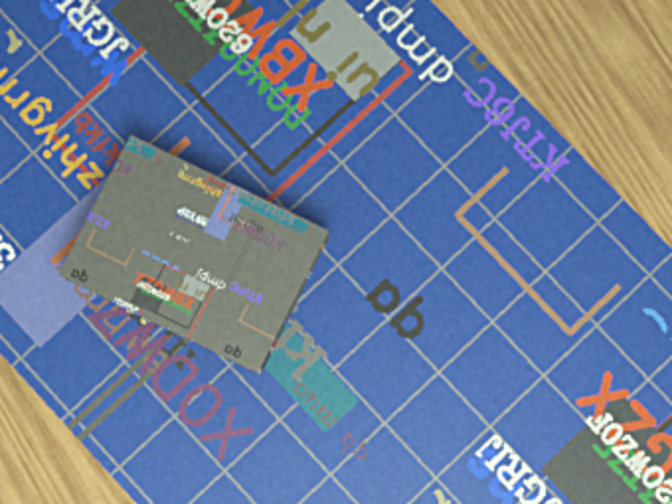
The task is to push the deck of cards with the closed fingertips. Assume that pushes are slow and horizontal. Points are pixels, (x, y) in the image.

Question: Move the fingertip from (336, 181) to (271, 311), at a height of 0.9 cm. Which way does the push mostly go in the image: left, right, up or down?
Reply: down

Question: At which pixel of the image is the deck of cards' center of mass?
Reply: (196, 255)

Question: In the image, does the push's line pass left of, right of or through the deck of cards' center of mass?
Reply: Right of it

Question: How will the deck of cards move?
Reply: It slides, and turns clockwise by about 35° (seen from above).
